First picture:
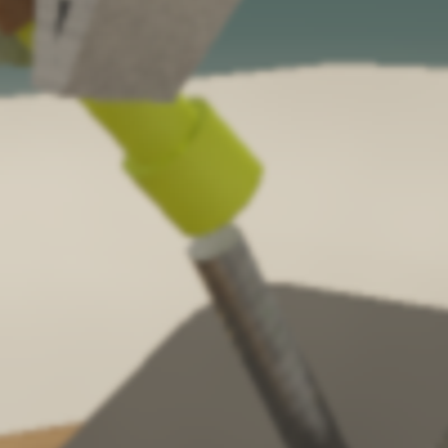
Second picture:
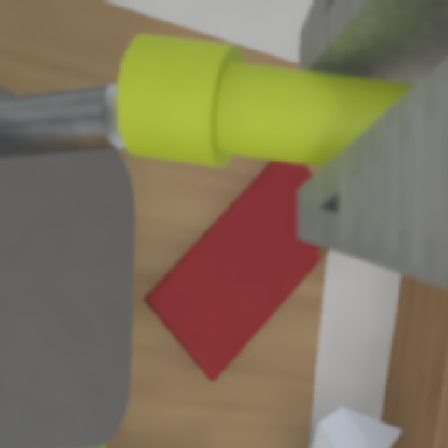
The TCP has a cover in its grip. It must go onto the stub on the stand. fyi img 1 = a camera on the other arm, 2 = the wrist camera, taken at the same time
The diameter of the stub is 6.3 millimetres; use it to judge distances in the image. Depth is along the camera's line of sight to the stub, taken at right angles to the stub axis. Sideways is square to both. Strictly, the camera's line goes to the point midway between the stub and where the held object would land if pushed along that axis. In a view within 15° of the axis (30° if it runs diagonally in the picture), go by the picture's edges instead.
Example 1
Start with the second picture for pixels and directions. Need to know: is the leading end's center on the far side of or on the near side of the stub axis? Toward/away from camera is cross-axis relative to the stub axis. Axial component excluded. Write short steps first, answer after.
The second picture: leading end at [136, 95], stub at [117, 116]
The first picture: leading end at [221, 198], stub at [213, 241]
Let g be the gap along the axis, d the offset away from the second picture's camera, and s the offset downward in the second picture
s ≈ -1.8 mm
In the second picture it looks 2.2 mm out along the axis: 0.86 g + 0.51 d = 2.2
In the first picture it looks 3.6 mm out along the axis: 0.87 g - 0.39 d + 0.3 s = 3.6
Solving: g = 3.8 mm, d = -2.1 mm
Final answer: Near side
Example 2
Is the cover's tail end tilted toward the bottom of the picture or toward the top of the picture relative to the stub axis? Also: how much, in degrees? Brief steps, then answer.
Leading end at [136, 95]
20 mm back along its center line: [326, 121]
If it were straight, that would be at [321, 75]
The difference has a component of 46.5 px toward the bottom of the picture
At about 11.48 px/mm, that's 46.5 / 11.48 = 4.1 mm
Its tail end leans asin(4.1 / 20) = 12° that way, so its leading end points toward the top of the picture
Final answer: 12° down
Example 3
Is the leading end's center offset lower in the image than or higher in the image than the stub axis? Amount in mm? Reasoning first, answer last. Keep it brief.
Leading end at [136, 95], stub at [117, 116]
Gap along the axis ≈ 3.8 mm
Pushed straight on, it lands at [105, 98]
Its miss has a component of 19.2 px toward the top of the picture
Scale that way ≈ 10.44 px/mm
Offset = 19.2 / 10.44 = 1.8 mm
Final answer: 1.8 mm higher
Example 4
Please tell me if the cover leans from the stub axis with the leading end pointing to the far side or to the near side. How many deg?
8° to the near side
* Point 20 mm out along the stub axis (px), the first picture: [137, 89]
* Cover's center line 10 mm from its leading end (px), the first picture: [164, 135]
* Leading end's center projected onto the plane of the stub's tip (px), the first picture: [235, 226]
